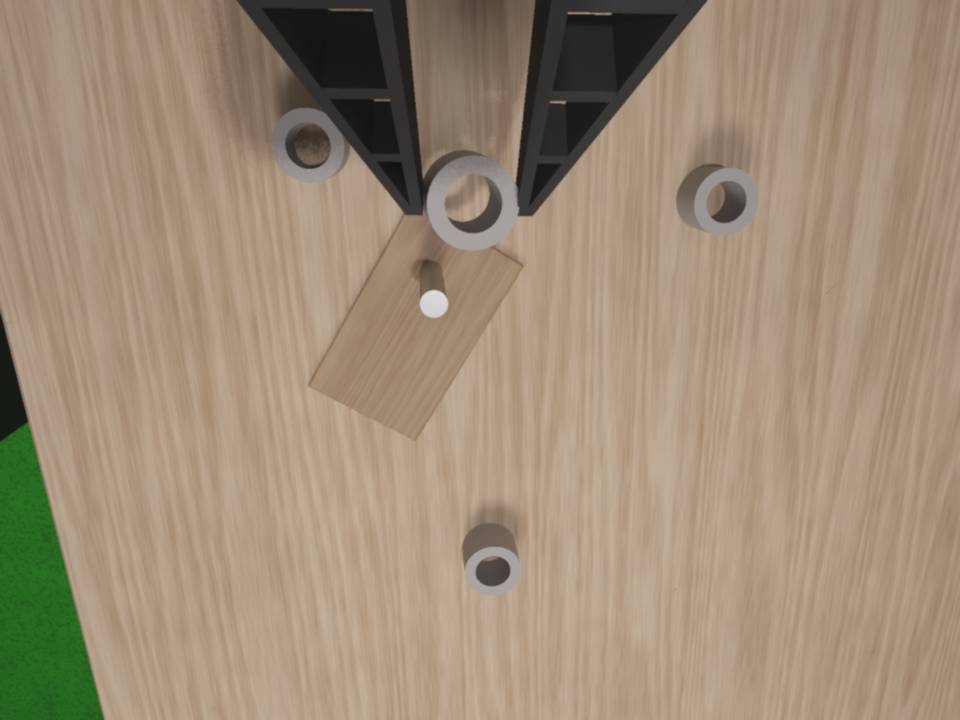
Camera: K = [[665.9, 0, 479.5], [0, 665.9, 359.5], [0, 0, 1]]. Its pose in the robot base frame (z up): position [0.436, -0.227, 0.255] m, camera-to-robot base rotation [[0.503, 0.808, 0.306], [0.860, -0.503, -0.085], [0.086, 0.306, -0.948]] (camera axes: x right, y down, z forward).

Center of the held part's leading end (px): (463, 194)
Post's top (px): (434, 304)
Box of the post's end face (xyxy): [420, 290, 447, 317]
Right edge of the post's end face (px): (447, 303)
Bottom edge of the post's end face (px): (434, 317)
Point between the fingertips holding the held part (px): (469, 201)
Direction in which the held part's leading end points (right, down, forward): [-0.17, -0.36, 0.92]
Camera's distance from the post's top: 20.2 cm
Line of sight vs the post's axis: 13 deg

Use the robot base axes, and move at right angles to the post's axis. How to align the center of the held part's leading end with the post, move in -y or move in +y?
-y

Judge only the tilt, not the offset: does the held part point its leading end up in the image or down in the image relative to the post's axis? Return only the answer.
Up

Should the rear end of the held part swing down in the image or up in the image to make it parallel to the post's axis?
Up

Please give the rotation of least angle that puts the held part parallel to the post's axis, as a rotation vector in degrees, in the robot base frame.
[2, -6, 0]

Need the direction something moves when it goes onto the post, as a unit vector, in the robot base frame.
[0.00, 0.00, -1.00]

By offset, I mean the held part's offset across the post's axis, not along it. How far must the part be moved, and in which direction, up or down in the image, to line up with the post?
33 mm down

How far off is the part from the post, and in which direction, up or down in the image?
33 mm up

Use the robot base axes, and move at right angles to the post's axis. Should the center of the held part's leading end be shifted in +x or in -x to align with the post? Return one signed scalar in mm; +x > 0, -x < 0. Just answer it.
+24

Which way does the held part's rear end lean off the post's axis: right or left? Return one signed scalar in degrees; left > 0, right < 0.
-5
